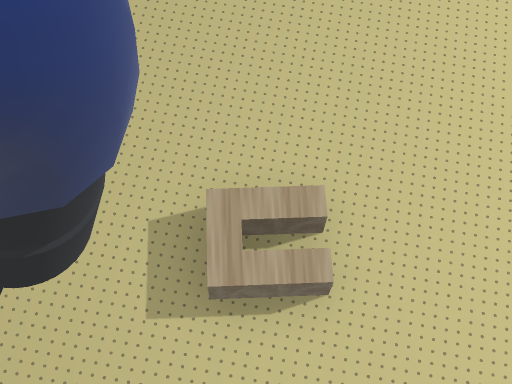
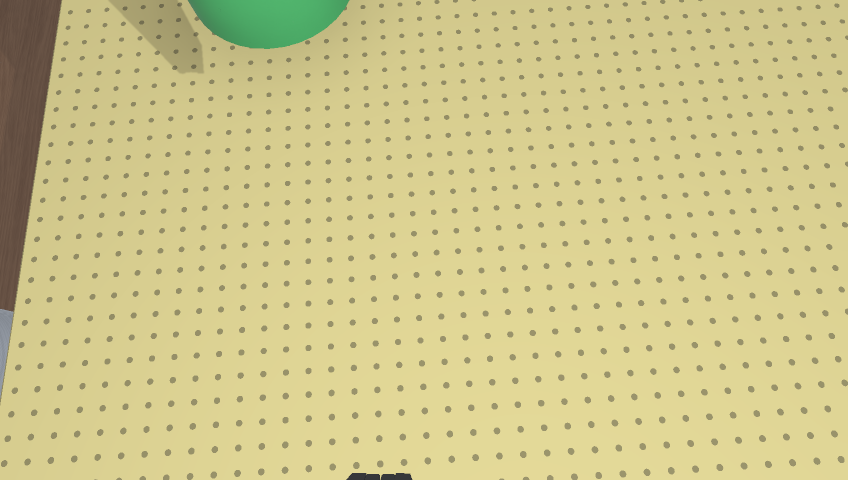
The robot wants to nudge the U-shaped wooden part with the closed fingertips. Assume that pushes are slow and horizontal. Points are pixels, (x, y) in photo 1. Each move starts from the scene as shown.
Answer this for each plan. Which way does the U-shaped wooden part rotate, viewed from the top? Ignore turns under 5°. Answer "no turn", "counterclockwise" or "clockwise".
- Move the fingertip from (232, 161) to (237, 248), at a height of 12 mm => counterclockwise
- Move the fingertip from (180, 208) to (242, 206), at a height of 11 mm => clockwise
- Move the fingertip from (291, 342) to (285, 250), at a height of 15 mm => counterclockwise
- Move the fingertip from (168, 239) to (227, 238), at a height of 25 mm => no turn
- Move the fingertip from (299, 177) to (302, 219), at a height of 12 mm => clockwise
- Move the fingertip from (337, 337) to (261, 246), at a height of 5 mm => counterclockwise
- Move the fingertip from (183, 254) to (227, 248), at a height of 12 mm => no turn
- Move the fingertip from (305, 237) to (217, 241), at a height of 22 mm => no turn
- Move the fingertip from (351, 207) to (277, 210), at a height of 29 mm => counterclockwise
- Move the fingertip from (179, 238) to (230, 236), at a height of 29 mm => no turn
